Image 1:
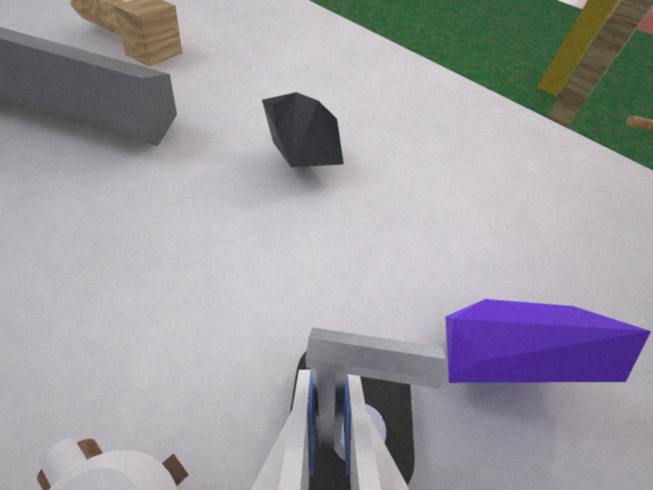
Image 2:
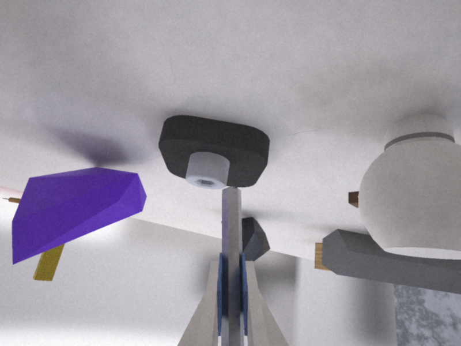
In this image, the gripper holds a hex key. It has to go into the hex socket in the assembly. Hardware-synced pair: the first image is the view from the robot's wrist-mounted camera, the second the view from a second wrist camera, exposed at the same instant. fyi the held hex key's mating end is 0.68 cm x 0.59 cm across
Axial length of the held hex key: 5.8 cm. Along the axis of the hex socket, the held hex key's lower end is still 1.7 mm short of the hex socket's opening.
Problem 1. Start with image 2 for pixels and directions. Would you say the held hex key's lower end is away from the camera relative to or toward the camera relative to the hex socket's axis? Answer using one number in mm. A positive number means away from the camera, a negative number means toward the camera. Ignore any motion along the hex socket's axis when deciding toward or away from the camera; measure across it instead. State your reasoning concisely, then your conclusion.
Image 2: tip at [231, 189], hex socket at [205, 183]
Image 1: tip at [329, 436], hex socket at [361, 429]
Let g be the gap along the axis, d the offset away from image 2's camera, and s the offset to the right in image 2
s ≈ 9.5 mm
In image 2 it looks 0.4 mm out along the axis: 0.96 g + 0.28 d - 0.01 s = 0.4
In image 1 it looks -7.6 mm out along the axis: 0.33 g + 0.76 d - 0.56 s = -7.6
Solving: g = 1.6 mm, d = -3.7 mm
Final answer: -3.7
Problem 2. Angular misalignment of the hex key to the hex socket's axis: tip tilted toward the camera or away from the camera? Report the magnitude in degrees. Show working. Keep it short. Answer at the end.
If it were straight, the hex key would be seen about 74° from end-on
It's seen about 75° from end-on
Its tail end leans 75 - 74 = 1° away from the camera, so its tip points toward the camera
Final answer: toward, 1 deg
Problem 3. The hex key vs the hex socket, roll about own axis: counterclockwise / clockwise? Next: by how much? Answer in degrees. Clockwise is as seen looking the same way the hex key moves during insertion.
clockwise, 5 deg
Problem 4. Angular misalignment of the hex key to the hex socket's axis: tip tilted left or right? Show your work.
Tip at [231, 189]
30 mm back along its center line: [232, 281]
If it were straight, that would be at [218, 280]
The difference has a component of 14.0 px right
At about 3.17 px/mm, that's 14.0 / 3.17 = 4.4 mm
Its tail end leans asin(4.4 / 30) = 8° that way, so its tip points left
Final answer: left
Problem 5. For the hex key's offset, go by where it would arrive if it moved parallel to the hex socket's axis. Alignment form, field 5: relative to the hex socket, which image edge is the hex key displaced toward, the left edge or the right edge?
Right edge
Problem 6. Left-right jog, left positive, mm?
9.5 mm
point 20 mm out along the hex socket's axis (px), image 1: [377, 407]
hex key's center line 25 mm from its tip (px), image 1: [329, 407]
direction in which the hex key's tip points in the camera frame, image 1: [0.01, 0.66, 0.75]
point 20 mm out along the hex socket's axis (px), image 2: [195, 238]
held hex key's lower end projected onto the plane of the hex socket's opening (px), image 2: [232, 184]
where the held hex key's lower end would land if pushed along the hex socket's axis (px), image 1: [328, 438]
